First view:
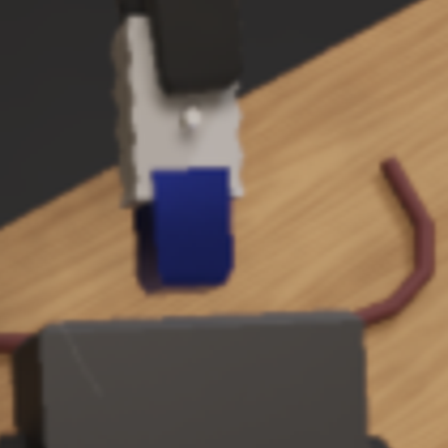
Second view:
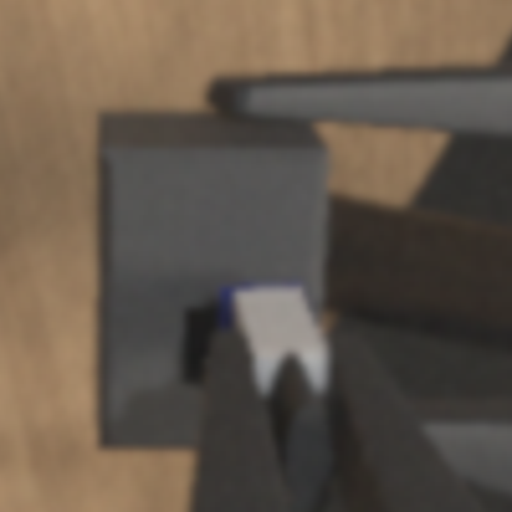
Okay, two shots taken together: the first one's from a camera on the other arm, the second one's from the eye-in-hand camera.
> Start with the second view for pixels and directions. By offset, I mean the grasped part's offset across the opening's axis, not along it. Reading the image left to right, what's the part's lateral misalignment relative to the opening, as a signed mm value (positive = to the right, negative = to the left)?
+4.6 mm
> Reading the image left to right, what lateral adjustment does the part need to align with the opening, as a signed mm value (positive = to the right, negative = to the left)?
-4.6 mm
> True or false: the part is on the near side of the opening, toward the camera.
True
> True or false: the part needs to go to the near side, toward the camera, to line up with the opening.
False
